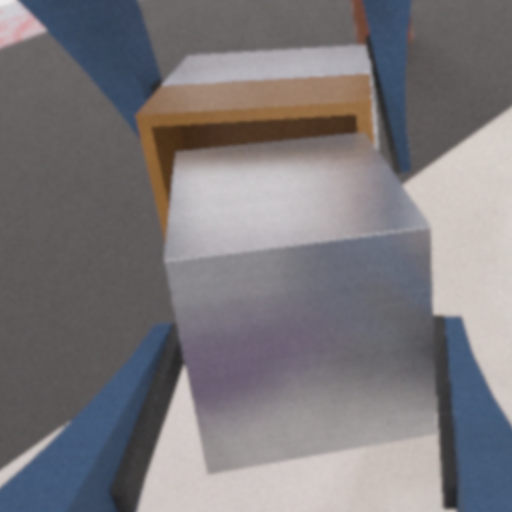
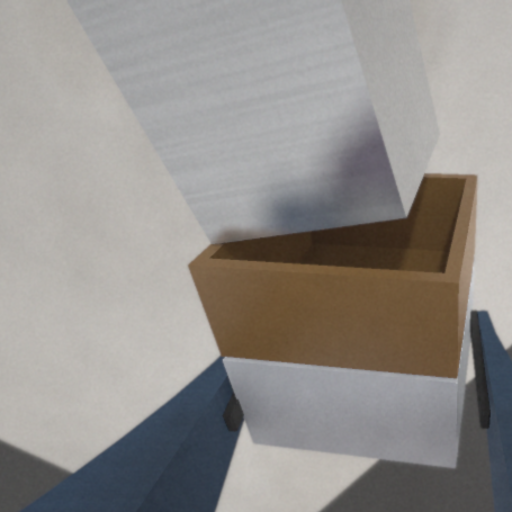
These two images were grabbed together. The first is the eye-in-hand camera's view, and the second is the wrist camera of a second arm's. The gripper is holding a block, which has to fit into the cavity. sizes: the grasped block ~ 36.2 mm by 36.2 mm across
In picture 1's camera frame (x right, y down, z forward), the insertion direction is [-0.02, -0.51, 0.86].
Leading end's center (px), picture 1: (282, 228)
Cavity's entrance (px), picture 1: (267, 213)
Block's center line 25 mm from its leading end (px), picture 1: (295, 280)
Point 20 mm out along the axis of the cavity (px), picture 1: (254, 259)
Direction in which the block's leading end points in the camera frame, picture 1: [-0.22, -0.43, 0.87]
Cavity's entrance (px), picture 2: (356, 212)
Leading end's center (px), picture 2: (337, 184)
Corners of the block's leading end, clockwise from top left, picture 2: (292, 162), (440, 135), (406, 218), (211, 245)
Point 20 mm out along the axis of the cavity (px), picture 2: (344, 108)
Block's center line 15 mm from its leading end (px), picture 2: (308, 107)
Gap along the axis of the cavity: 5 mm
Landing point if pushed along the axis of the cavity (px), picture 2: (341, 209)
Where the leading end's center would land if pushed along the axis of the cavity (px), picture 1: (285, 217)
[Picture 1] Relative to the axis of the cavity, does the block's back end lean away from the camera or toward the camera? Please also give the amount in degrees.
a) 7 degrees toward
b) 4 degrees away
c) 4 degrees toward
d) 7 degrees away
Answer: a
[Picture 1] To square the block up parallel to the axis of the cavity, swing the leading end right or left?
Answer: Right
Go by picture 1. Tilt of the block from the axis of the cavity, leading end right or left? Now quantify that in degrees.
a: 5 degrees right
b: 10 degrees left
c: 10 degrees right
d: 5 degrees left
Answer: b
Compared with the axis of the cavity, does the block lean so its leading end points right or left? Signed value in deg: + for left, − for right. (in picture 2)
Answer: -12
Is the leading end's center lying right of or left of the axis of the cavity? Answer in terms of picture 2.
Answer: Left
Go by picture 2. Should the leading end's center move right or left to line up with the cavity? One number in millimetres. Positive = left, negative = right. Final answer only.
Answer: -3
